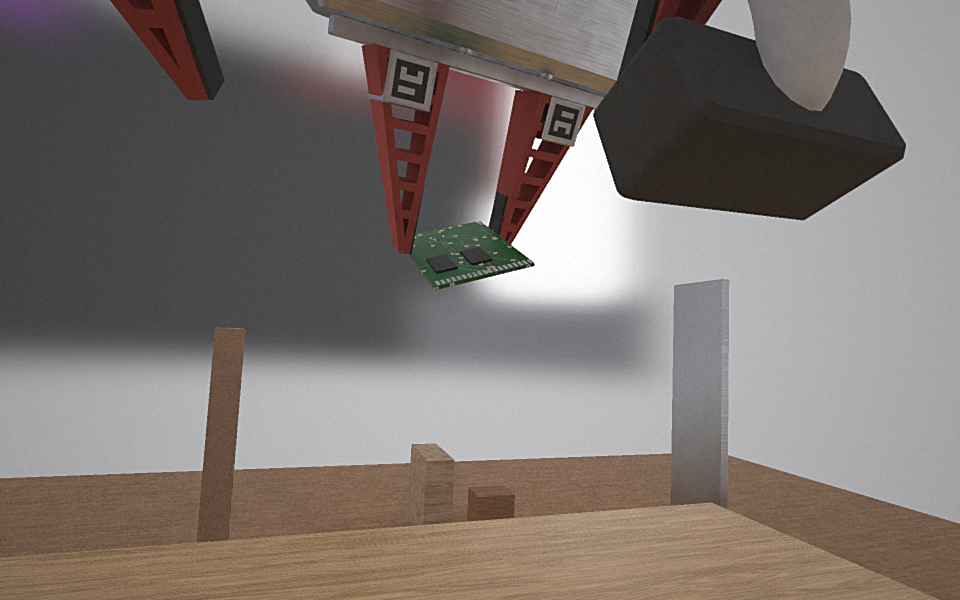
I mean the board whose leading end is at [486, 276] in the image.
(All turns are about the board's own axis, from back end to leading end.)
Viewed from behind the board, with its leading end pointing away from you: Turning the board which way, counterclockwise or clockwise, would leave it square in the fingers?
Counterclockwise
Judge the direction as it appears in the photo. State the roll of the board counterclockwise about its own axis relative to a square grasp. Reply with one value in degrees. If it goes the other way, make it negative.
20
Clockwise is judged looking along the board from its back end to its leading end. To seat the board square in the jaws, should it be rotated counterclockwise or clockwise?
Counterclockwise
